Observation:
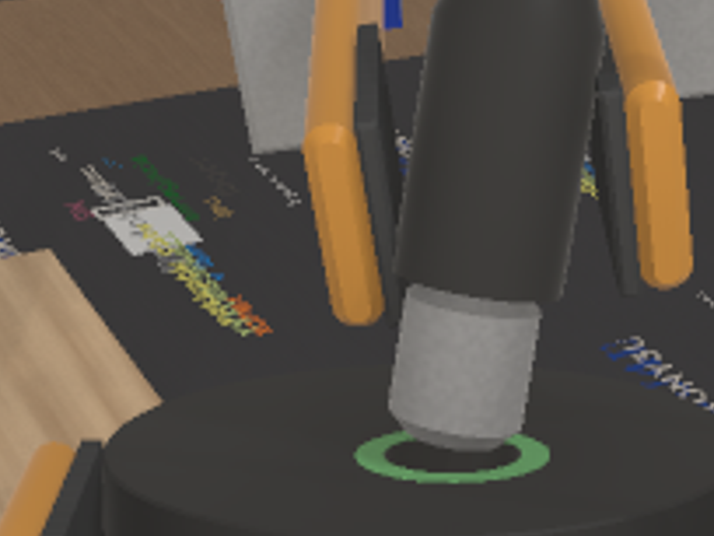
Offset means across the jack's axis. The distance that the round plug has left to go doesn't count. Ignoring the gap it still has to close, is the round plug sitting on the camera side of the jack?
Yes
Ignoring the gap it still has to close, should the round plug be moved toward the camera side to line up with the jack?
No
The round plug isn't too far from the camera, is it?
No, it isn't.
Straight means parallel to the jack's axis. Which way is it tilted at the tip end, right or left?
left
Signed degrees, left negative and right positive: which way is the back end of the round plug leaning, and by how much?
+10°
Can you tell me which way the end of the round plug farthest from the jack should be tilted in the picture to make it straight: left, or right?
Left
